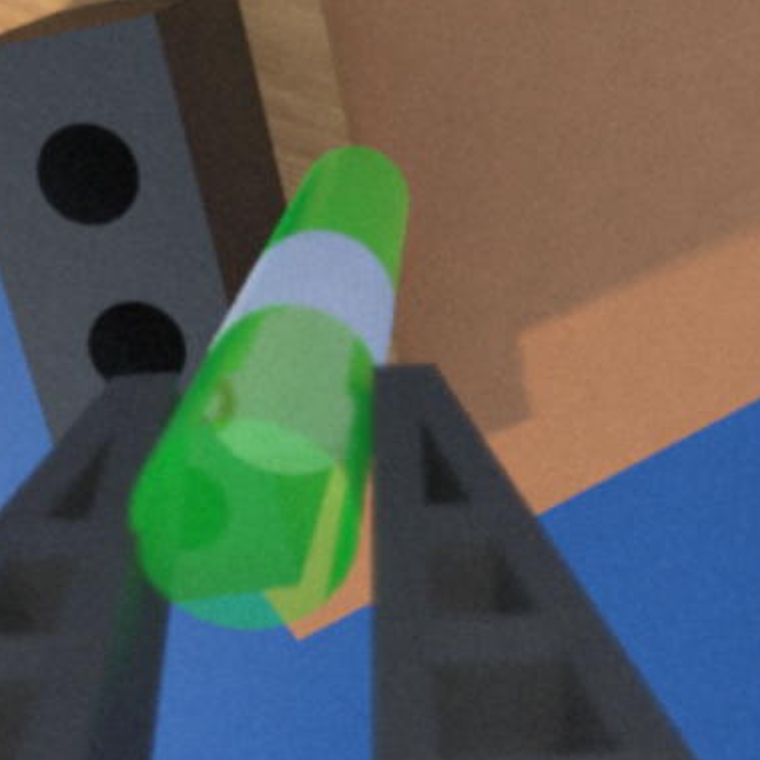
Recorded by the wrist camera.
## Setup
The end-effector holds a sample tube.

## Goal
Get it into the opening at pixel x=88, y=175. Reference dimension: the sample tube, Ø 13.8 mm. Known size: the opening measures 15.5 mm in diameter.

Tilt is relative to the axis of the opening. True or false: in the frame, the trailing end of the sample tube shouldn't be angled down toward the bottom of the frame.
False
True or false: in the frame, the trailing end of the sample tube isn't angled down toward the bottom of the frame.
True
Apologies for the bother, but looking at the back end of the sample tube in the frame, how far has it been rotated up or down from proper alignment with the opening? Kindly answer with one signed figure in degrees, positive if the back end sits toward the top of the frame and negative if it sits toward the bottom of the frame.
+3°
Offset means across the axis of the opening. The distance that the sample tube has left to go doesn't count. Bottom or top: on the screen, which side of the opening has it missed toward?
top
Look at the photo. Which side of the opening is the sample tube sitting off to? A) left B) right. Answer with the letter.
B
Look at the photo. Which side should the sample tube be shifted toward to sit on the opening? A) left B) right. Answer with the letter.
A
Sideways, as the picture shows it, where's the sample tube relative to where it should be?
Too far right
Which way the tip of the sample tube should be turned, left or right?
It should be turned to the right.
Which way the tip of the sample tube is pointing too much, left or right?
It points too much to the left.
